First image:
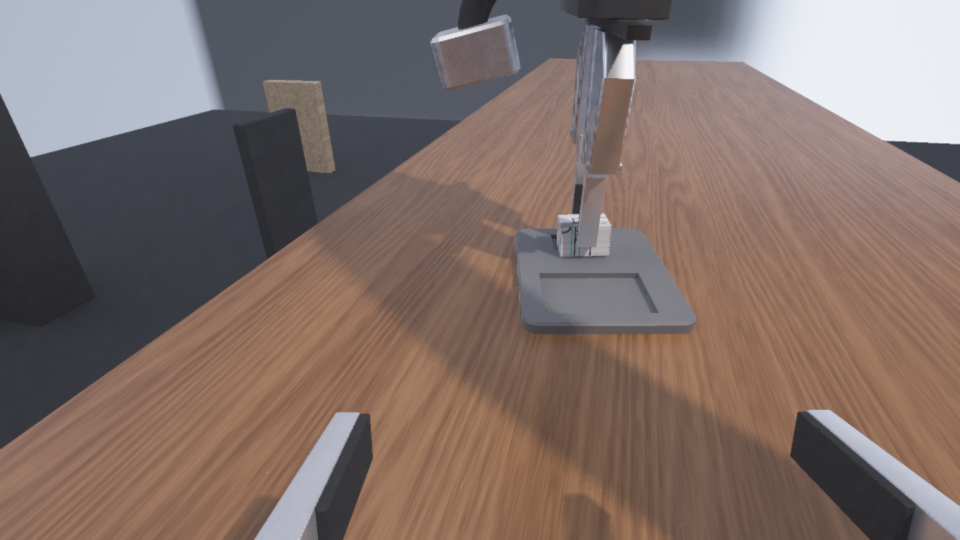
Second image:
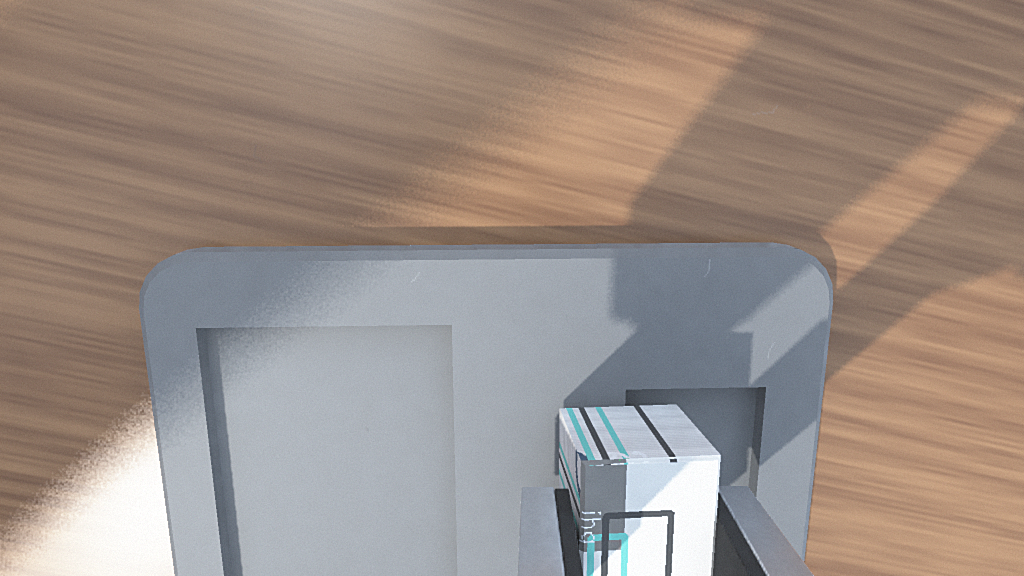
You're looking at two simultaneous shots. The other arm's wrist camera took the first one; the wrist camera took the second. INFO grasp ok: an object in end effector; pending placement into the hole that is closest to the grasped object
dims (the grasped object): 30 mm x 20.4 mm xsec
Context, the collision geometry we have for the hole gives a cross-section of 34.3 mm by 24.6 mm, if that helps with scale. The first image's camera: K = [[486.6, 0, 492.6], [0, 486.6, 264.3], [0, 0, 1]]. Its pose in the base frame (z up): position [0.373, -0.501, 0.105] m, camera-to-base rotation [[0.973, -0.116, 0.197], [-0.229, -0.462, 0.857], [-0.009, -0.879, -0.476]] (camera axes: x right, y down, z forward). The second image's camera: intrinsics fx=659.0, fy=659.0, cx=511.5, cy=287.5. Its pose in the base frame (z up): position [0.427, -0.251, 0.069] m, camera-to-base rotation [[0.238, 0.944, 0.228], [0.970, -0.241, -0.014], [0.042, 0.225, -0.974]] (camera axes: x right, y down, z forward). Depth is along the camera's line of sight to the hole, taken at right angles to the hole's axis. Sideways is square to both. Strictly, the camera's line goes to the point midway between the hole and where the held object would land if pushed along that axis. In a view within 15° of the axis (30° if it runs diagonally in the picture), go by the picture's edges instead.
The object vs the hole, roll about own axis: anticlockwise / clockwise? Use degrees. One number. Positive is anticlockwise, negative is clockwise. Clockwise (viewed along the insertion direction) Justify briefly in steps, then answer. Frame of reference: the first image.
Across its leading end, its midline runs from [559, 250] to [604, 249]
Matched to the hole, that would run from [559, 250] to [604, 249]
So it's rolled about 0°
Final answer: 0
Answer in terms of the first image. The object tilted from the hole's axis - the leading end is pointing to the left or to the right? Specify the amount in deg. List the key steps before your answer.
Leading end at [582, 250]
10 mm back along its center line: [582, 235]
If it were straight, that would be at [583, 235]
The difference has a component of 0.5 px to the left
At about 1.61 px/mm, that's 0.5 / 1.61 = 0.3 mm
Its tail end leans asin(0.3 / 10) = 2° that way, so its leading end points to the right
Final answer: Right, 2°
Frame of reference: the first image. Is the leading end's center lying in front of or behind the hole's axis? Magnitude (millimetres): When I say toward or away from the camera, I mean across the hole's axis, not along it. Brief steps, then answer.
The first image: leading end at [582, 250], hole at [578, 241]
The second image: leading end at [615, 485], hole at [690, 478]
Let g be the gap along the axis, d the offset away from the first image's camera, and s the offset to the right in the first image
s ≈ 3.0 mm
In the first image it looks -4.9 mm out along the axis: 0.9 g + 0.43 d = -4.9
In the second image it looks -12.0 mm across the axis (right is positive): 0.74 d - 0.67 s = -12.0
Solving: g = 1.0 mm, d = -13.5 mm
Final answer: In front, 13.5 mm
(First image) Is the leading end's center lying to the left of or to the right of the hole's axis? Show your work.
Leading end at [582, 250], hole at [578, 241]
Gap along the axis ≈ 0.9 mm
Pushed straight in, it lands at [582, 251]
Its miss has a component of 4.7 px to the right
Scale that way ≈ 1.55 px/mm
Offset = 4.7 / 1.55 = 3.0 mm
Final answer: Right
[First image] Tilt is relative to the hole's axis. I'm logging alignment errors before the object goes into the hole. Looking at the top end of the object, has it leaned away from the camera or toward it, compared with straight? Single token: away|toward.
away
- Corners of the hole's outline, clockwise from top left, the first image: [550, 234], [600, 234], [607, 250], [554, 250]
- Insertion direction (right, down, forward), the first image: [0.01, 0.88, 0.48]
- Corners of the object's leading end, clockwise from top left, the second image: [562, 410], [671, 406], [664, 555], [560, 561]
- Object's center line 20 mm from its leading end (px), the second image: [647, 551]
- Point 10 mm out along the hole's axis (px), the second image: [709, 509]
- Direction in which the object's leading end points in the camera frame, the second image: [-0.08, -0.20, 0.98]
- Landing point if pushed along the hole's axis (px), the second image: [614, 482]
